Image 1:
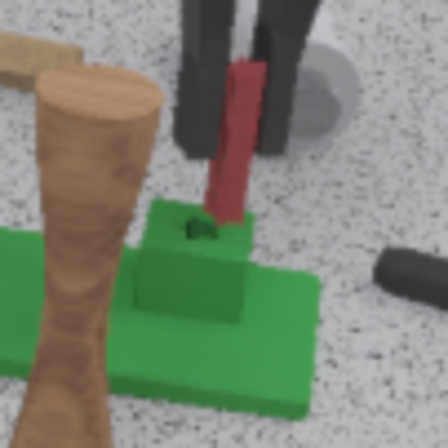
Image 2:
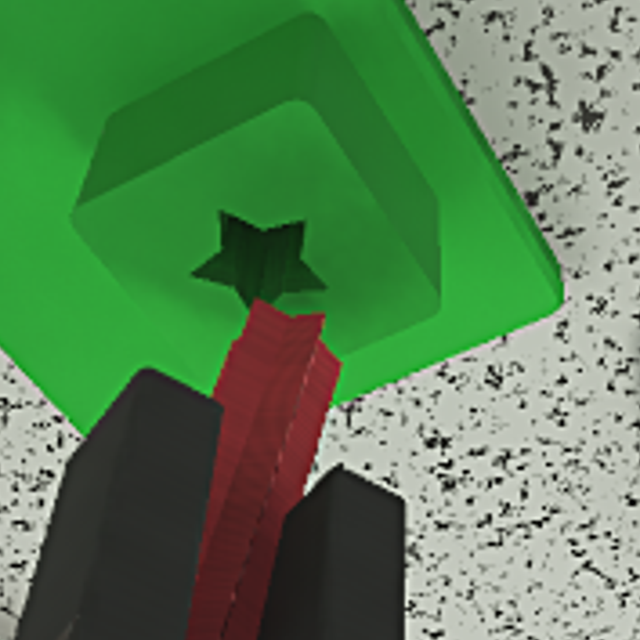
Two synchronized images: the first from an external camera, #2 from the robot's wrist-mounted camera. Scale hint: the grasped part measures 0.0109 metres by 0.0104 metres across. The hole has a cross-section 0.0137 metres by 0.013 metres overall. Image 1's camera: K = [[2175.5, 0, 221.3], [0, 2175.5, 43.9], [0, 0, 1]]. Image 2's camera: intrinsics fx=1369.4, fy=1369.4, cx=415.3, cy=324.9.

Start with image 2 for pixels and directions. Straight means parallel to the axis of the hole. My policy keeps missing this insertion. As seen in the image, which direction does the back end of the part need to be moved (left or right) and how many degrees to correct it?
Right, 9 degrees
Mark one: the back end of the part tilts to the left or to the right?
left
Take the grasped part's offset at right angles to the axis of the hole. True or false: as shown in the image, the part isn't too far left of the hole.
True
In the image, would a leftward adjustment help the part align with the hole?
Yes
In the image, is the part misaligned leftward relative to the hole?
No
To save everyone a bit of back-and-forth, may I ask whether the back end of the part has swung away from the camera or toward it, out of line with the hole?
Away
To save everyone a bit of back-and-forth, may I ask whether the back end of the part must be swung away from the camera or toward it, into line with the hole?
Toward
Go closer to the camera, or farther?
Closer.
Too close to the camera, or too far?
Too far.
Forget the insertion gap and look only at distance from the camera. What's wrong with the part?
Too far from the camera.
